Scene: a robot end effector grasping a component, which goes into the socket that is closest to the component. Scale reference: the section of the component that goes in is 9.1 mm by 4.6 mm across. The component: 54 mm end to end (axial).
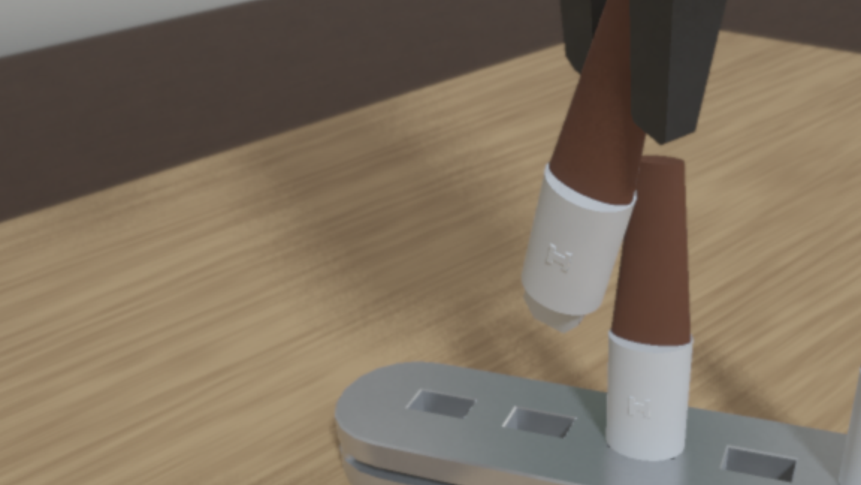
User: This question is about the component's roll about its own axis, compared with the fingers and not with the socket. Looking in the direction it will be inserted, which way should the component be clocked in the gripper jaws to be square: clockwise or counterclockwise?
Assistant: Clockwise

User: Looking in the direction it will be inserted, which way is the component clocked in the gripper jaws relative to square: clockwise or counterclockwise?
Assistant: Counterclockwise

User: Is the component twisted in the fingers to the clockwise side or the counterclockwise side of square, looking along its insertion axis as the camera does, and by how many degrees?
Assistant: the counterclockwise side, 32 degrees

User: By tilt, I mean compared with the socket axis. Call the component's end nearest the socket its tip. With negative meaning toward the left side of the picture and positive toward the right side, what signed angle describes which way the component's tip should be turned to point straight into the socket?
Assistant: +11°

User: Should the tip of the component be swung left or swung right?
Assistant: It should be swung right.

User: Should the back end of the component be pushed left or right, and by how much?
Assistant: Left, 11°

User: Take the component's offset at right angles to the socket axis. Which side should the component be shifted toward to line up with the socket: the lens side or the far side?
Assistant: the far side

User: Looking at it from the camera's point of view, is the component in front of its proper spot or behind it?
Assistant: front

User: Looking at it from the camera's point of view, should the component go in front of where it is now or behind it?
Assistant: behind

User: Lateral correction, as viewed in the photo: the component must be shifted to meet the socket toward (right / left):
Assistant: Left

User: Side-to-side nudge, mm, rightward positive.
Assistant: -2.4 mm

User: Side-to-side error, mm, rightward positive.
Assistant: 2.4 mm

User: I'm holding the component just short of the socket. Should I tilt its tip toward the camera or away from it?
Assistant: Toward the camera.

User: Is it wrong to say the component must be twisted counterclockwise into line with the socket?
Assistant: No

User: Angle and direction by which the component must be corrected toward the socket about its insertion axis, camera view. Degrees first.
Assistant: 8° counterclockwise

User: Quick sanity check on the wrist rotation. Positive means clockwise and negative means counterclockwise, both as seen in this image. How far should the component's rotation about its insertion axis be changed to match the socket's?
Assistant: -8°
